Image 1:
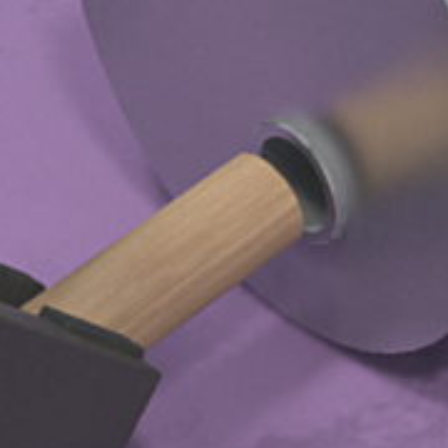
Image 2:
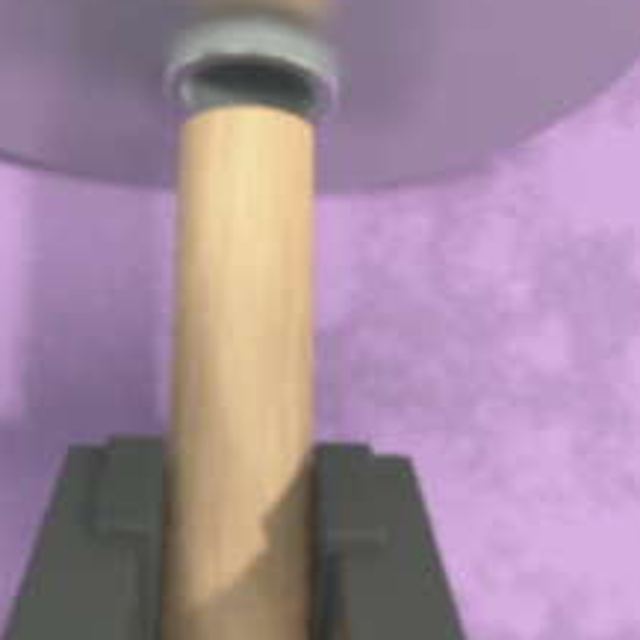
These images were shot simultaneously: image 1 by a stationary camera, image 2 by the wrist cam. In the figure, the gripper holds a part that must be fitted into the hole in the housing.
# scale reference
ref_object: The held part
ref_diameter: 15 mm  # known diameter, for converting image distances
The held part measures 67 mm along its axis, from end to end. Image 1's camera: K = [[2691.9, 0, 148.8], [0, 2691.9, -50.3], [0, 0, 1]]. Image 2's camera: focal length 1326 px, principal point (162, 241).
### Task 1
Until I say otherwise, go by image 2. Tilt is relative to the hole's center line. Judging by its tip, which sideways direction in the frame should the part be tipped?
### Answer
Right
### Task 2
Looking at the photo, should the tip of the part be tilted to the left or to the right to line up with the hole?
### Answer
To the right.
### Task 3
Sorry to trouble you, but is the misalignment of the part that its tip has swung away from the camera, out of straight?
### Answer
No
